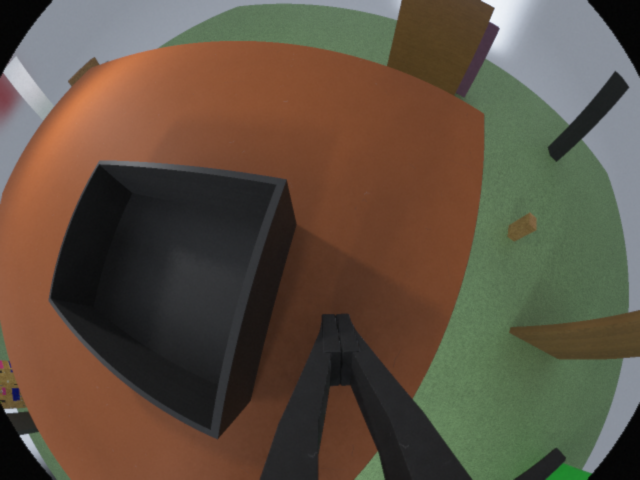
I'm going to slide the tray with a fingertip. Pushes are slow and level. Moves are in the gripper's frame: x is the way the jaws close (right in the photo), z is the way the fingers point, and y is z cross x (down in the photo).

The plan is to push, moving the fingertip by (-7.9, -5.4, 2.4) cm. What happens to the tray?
It slides, and turns counterclockwise by about 15° (seen from above).
